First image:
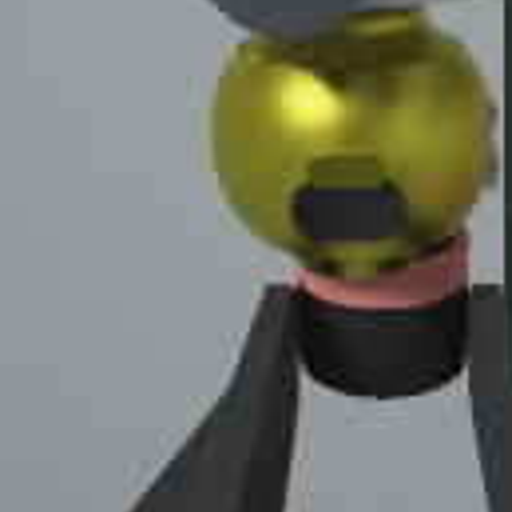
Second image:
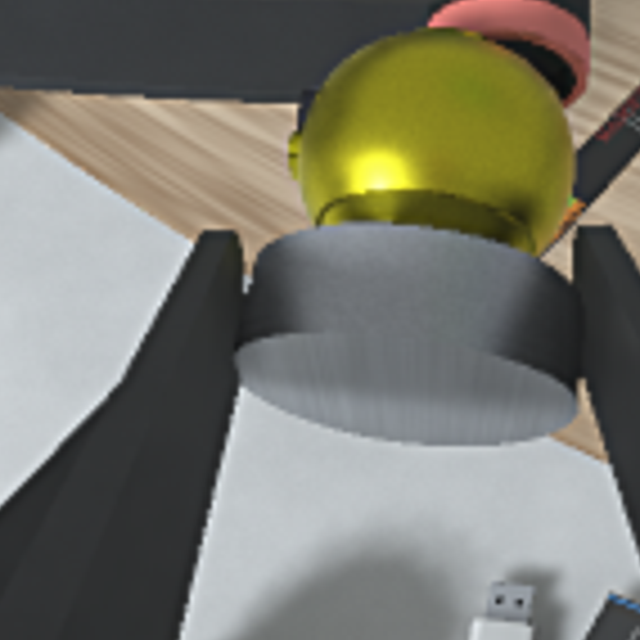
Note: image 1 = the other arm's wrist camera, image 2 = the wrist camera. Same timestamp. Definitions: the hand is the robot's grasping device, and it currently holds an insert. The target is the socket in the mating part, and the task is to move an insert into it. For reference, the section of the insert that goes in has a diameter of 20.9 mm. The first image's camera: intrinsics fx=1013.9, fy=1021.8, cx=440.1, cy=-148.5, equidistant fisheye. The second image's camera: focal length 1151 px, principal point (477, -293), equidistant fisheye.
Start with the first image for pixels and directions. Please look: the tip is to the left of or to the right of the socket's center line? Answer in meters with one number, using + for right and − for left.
-0.004
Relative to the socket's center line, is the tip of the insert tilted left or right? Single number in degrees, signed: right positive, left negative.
1
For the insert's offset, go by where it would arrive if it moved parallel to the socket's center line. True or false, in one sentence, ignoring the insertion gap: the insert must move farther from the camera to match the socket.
True, it must move farther from the camera.
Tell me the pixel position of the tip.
(356, 251)
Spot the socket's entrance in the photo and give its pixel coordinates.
(382, 232)
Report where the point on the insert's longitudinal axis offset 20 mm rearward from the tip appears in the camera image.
(352, 131)
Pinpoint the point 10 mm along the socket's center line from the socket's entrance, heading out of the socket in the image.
(382, 175)
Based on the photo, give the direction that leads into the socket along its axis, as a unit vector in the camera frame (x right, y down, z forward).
[-0.01, 1.00, 0.02]
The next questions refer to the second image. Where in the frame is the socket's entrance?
(504, 78)
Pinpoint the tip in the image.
(450, 62)
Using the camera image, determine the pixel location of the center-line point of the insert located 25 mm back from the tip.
(432, 191)
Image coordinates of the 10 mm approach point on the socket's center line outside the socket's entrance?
(500, 128)
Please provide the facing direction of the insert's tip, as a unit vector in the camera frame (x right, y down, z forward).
[0.10, -0.60, 0.80]
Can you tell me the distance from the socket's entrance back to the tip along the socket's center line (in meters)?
0.000
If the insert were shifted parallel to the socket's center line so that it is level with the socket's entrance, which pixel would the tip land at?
(450, 60)
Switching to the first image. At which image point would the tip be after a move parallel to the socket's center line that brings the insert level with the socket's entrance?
(356, 254)
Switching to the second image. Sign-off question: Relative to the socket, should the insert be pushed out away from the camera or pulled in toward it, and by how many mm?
Out away from the camera, 4 mm
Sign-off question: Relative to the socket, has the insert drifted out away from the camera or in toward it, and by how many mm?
In toward the camera, 4 mm
